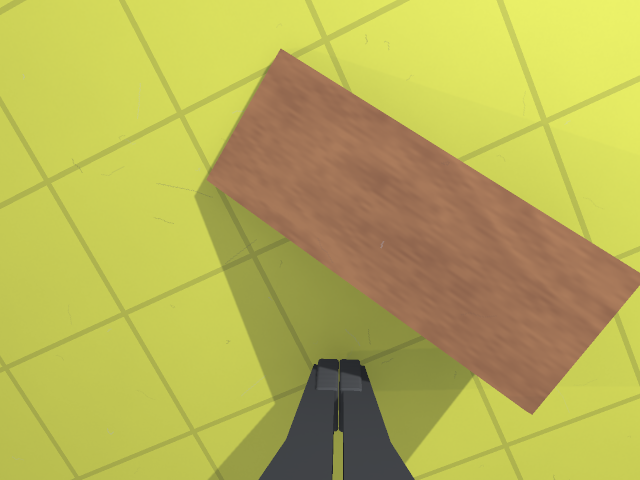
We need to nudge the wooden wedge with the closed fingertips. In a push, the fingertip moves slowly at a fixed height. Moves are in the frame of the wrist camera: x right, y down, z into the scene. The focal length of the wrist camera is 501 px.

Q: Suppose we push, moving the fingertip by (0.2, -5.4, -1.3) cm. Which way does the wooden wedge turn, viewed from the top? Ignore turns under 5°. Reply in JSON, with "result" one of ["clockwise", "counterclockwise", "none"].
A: {"result": "clockwise"}

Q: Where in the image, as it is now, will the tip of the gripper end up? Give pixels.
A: (346, 200)

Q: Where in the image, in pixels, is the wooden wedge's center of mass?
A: (440, 245)

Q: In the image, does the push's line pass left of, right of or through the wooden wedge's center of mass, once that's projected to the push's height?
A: Left of it
